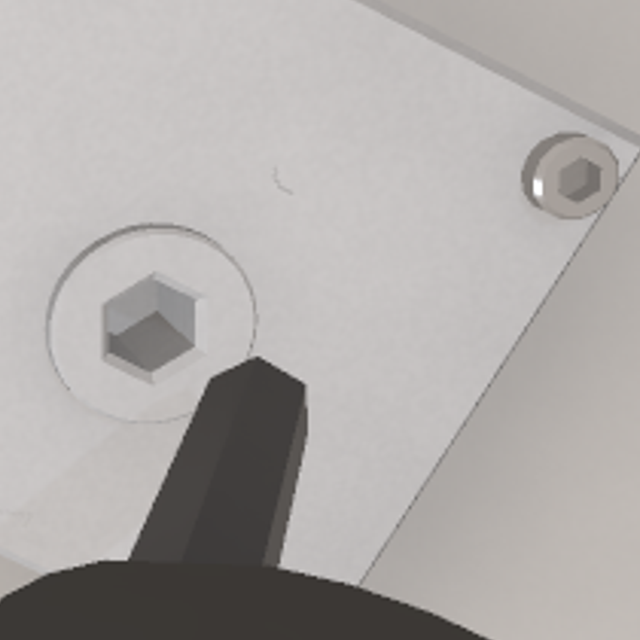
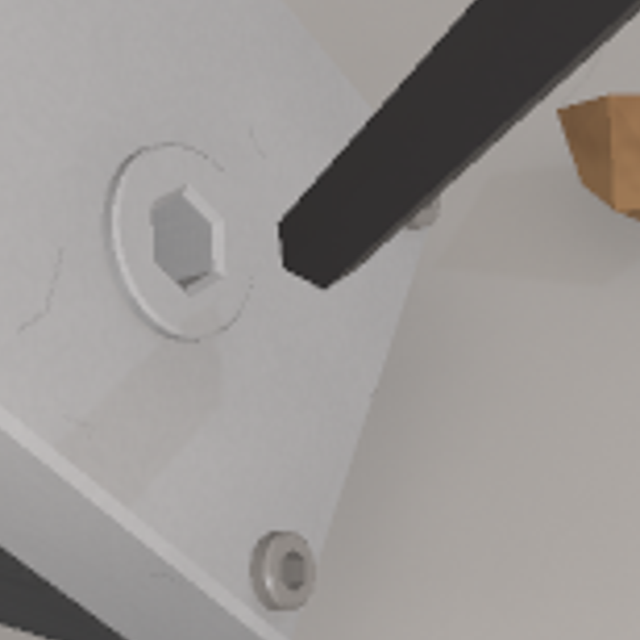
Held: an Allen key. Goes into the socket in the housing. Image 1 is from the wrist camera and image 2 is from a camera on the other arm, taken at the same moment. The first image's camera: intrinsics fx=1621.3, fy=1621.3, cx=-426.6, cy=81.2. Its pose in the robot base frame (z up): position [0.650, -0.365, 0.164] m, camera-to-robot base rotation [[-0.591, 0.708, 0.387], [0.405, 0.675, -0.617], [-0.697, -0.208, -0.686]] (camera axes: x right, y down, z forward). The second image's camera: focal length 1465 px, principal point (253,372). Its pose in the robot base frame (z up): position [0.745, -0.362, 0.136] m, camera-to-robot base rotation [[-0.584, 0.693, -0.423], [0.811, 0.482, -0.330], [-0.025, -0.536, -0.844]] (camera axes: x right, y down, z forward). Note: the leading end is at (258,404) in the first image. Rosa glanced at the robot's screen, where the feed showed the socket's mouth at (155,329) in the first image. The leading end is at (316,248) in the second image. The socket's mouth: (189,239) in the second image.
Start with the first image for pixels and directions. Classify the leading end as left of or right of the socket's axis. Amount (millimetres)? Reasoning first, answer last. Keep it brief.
Leading end at (258,404), socket at (155,329)
Gap along the axis ≈ 10.8 mm
Pushed straight in, it lands at (202,350)
Its miss has a component of 49.3 px right
Scale that way ≈ 12.21 px/mm
Offset = 49.3 / 12.21 = 4.0 mm
=> 4.0 mm right
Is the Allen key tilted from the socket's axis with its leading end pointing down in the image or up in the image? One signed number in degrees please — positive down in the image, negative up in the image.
5
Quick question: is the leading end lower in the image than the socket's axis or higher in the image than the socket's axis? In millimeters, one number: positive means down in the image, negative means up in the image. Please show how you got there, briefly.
Leading end at (258,404), socket at (155,329)
Gap along the axis ≈ 10.8 mm
Pushed straight in, it lands at (202,350)
Its miss has a component of 22.0 px down in the image
Scale that way ≈ 11.62 px/mm
Offset = 22.0 / 11.62 = 1.9 mm
=> 1.9
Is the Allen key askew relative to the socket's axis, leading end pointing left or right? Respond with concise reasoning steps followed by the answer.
Leading end at (258,404)
30 mm back along its center line: (213,542)
If it were straight, that would be at (483,618)
The difference has a component of 243.8 px left
At about 17.15 px/mm, that's 243.8 / 17.15 = 14.2 mm
Its rear end leans asin(14.2 / 30) = 28° that way, so its leading end points right
=> right
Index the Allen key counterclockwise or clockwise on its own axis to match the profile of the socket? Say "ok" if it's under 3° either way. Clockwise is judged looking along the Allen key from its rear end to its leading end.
ok
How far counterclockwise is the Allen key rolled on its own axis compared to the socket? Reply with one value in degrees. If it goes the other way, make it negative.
1
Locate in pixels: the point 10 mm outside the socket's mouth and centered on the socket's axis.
(203,377)
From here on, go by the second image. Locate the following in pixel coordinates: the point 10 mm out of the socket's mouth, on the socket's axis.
(276,216)
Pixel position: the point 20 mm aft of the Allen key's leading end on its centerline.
(418,144)
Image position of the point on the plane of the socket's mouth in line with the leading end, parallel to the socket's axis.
(222,271)
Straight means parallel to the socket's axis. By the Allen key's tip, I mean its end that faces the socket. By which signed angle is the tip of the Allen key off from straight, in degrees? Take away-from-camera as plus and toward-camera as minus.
+25°
